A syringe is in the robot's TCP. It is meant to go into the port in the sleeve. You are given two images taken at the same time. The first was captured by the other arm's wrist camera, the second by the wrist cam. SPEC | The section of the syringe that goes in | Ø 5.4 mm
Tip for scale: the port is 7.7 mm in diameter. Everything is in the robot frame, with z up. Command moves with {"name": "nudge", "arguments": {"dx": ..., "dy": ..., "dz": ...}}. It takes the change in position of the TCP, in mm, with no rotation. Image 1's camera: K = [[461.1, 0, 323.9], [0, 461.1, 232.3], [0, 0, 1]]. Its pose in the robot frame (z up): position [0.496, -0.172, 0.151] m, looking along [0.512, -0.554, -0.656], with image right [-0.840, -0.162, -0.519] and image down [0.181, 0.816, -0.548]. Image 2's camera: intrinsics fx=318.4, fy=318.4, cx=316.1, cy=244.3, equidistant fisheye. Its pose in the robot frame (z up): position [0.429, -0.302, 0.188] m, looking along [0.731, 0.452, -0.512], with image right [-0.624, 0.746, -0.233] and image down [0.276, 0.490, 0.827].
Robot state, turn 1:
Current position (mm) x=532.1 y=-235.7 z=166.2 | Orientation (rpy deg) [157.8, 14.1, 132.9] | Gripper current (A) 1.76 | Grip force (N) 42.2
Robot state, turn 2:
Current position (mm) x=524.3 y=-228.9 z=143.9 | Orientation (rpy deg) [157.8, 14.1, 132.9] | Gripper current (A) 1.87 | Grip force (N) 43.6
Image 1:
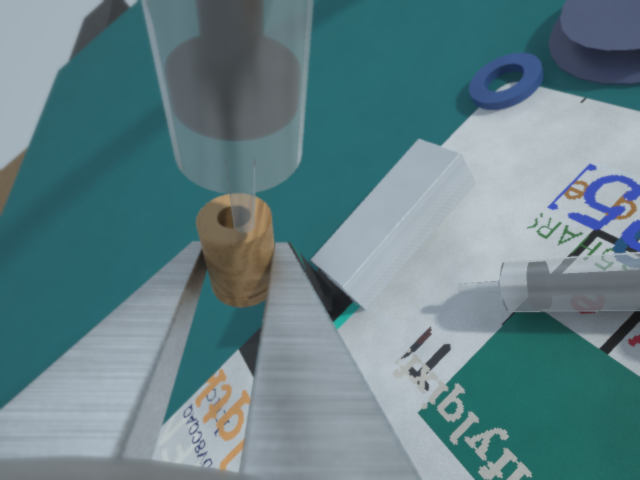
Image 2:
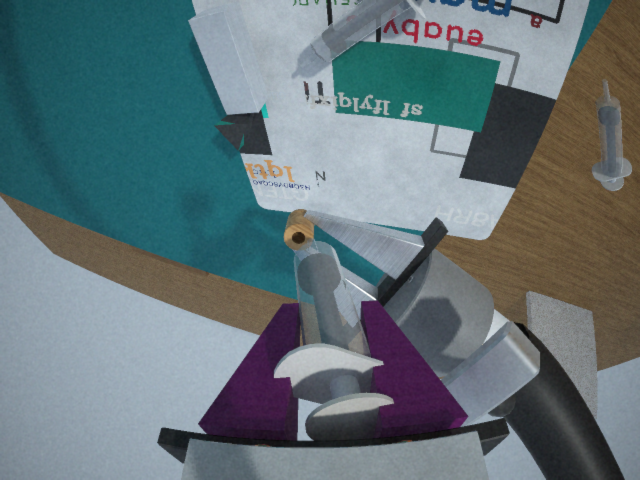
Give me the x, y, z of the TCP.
x=524.3 y=-228.9 z=143.9
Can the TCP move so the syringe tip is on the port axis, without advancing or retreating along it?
{"name": "nudge", "arguments": {"dx": 4.5, "dy": -5.8, "dz": 1.4}}
